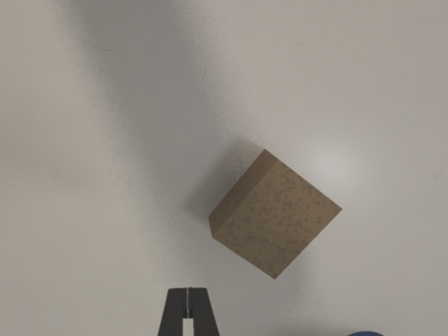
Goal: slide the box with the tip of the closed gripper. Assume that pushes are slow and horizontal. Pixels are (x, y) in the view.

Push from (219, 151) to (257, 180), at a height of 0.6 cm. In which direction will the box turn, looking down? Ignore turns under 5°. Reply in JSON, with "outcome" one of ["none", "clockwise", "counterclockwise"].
{"outcome": "clockwise"}

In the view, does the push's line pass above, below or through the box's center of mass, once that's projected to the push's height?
Above it

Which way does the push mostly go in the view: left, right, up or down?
right
